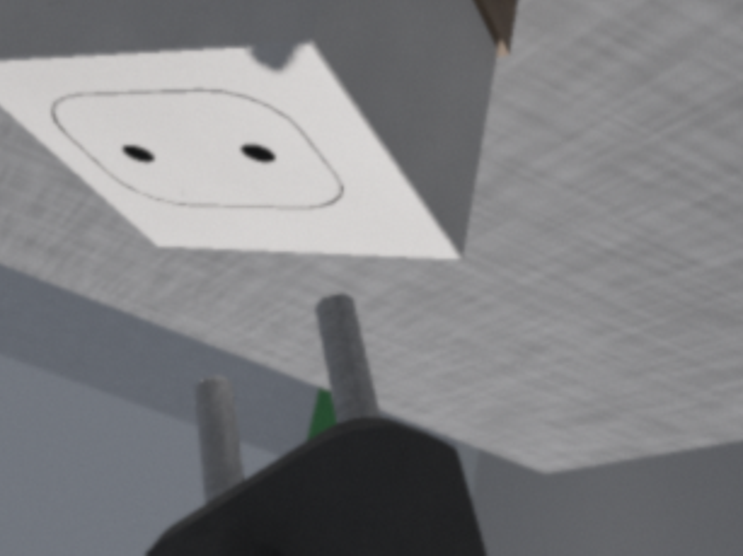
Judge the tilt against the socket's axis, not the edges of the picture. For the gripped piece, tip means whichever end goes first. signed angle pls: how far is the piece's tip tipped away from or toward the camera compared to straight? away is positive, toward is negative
+16.8°
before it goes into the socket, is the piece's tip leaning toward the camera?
no
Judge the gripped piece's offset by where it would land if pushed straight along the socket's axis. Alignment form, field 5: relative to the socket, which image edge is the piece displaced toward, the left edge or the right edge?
Right edge
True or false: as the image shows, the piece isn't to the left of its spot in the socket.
True
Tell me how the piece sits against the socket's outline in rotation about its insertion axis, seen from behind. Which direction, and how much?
Counterclockwise, 18.5 degrees
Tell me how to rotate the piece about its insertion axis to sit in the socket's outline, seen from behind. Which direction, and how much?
Clockwise, 18.5 degrees
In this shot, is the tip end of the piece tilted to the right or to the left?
It's tilted to the left.
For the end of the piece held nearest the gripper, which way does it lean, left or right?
right
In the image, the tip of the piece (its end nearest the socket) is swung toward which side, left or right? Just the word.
left
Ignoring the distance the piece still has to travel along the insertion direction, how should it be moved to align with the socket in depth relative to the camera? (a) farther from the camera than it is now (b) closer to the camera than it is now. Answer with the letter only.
a
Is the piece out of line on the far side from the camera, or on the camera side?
On the camera side, 10 mm.
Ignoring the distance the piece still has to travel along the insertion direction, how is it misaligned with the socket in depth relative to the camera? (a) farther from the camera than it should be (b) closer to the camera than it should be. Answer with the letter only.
b
